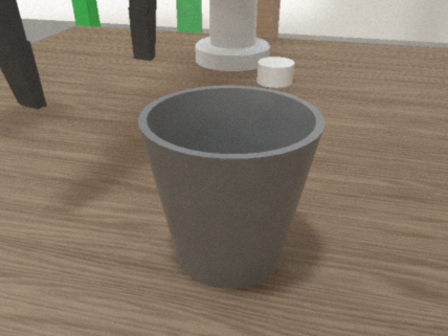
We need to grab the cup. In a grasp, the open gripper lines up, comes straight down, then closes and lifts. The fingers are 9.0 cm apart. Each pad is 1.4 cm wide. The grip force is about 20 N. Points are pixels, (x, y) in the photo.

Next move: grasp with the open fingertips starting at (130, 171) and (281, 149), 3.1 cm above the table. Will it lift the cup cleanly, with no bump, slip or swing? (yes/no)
no
